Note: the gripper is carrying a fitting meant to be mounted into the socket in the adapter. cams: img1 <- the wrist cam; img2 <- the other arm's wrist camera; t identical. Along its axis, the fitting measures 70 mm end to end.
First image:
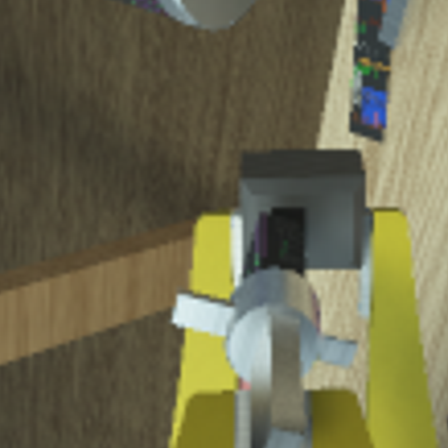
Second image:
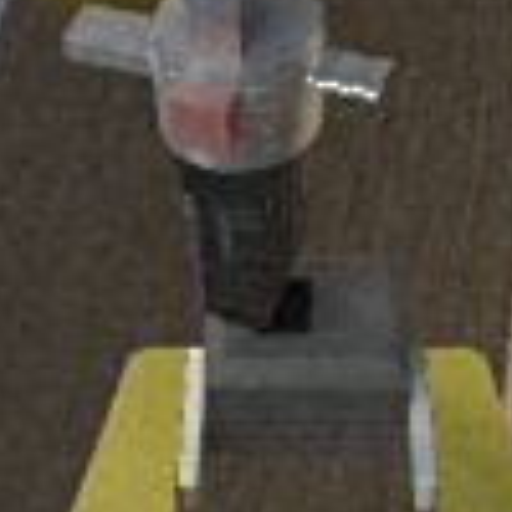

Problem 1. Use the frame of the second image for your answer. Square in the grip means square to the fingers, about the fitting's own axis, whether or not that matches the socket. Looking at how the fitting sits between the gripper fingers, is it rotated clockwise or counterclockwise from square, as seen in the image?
Clockwise

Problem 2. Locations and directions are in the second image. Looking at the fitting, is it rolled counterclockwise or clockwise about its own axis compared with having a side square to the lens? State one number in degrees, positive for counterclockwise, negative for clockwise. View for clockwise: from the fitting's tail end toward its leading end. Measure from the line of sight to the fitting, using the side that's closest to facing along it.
-21

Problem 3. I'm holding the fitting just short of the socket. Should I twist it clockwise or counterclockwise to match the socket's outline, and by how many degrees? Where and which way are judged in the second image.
Counterclockwise, 17 degrees.

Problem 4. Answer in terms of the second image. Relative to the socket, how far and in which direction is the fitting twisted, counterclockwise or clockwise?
It's twisted 17° clockwise.

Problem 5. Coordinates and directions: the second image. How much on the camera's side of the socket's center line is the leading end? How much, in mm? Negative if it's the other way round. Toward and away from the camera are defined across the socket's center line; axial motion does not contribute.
1
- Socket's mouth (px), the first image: (289, 230)
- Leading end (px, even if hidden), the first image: (270, 236)
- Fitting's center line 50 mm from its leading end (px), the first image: (274, 381)
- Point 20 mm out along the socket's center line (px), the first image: (292, 280)
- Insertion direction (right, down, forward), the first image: [-0.02, -0.59, 0.80]
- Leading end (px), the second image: (252, 305)
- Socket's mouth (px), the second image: (283, 305)
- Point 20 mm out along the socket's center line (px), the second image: (280, 180)
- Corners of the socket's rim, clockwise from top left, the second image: (258, 278), (309, 278), (309, 334), (257, 334)
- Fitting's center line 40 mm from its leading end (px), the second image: (237, 18)
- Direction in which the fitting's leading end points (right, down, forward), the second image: [0.00, 0.58, 0.81]
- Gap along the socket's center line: 1 mm
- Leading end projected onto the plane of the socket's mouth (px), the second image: (252, 310)
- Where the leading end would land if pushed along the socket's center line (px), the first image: (270, 234)

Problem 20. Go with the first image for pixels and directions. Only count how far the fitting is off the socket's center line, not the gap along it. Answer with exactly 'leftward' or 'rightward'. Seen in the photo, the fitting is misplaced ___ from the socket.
leftward

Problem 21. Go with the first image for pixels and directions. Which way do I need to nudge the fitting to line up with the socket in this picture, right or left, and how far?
Right, 4 mm
